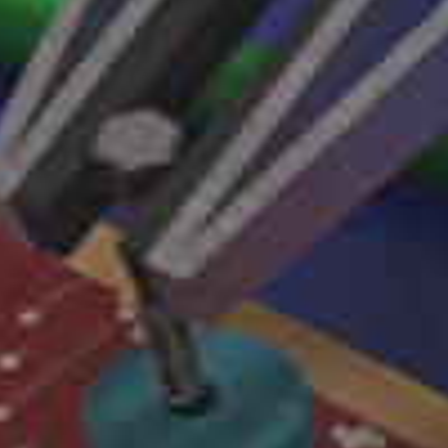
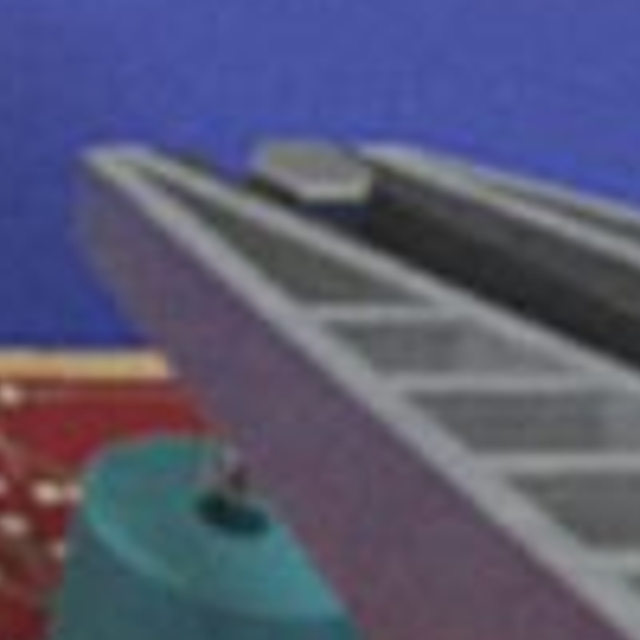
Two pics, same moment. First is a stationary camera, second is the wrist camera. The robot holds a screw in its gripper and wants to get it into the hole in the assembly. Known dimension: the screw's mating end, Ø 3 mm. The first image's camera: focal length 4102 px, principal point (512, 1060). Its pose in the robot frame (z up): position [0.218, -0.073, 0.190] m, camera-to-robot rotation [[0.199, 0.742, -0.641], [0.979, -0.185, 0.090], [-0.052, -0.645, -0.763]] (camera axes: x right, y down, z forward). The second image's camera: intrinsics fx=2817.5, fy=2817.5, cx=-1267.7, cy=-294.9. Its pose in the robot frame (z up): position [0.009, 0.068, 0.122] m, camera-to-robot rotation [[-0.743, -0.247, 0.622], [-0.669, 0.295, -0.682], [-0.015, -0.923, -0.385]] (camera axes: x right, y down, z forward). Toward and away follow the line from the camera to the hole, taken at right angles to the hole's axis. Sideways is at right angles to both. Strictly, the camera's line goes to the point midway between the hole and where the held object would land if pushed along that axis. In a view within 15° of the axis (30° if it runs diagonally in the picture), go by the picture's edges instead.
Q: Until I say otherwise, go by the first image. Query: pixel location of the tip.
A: (178, 387)
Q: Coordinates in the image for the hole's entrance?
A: (192, 398)
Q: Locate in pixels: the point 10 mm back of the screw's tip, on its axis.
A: (156, 252)
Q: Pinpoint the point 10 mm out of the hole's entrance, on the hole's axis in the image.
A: (173, 264)
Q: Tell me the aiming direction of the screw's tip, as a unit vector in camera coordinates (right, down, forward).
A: [0.07, 0.64, 0.76]
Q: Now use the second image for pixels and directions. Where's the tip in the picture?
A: (236, 485)
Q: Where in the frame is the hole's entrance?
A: (232, 516)
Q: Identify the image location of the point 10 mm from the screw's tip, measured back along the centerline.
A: (277, 311)
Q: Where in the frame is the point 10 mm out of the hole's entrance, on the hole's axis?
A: (273, 344)
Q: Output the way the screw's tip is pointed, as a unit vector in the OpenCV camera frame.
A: [0.00, 0.93, 0.37]
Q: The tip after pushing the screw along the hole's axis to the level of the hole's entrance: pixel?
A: (231, 506)
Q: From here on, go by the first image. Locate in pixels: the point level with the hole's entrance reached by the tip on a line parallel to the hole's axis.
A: (181, 403)
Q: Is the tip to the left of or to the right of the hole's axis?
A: left
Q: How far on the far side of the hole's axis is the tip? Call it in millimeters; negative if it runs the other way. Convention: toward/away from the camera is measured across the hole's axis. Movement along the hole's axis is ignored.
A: -0.3
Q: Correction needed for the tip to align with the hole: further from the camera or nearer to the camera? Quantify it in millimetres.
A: 0.3 mm further
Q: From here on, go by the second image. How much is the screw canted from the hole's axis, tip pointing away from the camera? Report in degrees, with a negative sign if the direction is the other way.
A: -1
